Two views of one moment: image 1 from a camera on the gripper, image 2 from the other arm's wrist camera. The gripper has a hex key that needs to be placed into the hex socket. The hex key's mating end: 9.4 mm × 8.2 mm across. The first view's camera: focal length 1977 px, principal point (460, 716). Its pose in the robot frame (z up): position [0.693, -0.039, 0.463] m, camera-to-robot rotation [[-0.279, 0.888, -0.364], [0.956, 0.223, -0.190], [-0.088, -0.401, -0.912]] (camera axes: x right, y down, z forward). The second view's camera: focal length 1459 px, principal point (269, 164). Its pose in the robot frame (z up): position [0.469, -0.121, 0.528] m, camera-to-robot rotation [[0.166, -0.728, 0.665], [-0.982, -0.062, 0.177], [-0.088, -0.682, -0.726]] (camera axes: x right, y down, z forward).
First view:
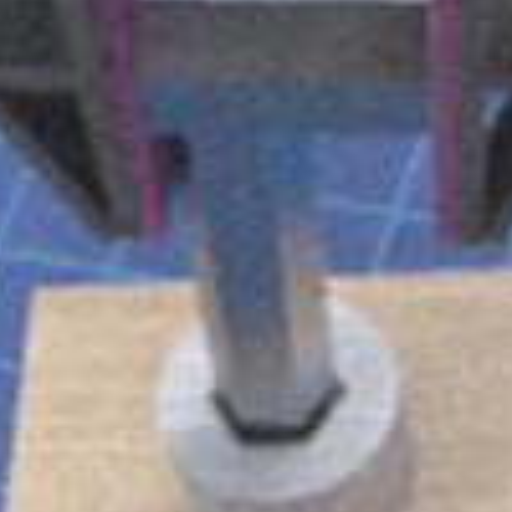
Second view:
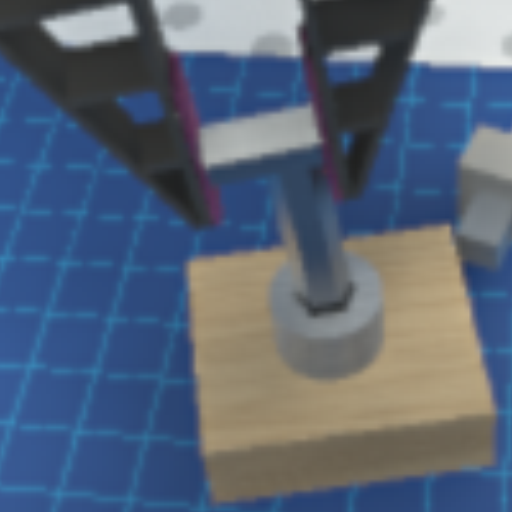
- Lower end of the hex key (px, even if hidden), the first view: (275, 382)
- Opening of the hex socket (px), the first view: (277, 393)
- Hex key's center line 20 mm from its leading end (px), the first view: (250, 220)
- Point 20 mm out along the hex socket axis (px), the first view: (226, 233)
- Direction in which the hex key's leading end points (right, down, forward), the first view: [0.00, 0.40, 0.92]
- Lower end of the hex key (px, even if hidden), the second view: (324, 287)
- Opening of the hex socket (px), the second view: (325, 292)
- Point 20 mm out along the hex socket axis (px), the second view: (317, 214)
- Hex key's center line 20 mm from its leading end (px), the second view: (305, 210)
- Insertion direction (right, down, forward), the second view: [0.09, 0.68, 0.73]
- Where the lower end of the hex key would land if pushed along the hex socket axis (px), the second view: (324, 292)
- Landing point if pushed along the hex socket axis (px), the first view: (278, 392)

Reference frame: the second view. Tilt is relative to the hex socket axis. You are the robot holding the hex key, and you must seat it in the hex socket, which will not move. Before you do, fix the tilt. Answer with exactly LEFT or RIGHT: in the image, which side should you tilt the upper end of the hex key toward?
RIGHT

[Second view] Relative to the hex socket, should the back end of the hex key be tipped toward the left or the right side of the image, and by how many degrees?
Toward the right side, 5 degrees

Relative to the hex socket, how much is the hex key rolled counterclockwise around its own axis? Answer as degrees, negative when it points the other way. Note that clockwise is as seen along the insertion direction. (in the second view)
0

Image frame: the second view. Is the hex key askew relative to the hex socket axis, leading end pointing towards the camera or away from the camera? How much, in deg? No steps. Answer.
0°

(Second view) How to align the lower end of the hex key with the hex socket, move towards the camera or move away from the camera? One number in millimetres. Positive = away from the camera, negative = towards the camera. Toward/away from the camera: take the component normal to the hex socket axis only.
0.1
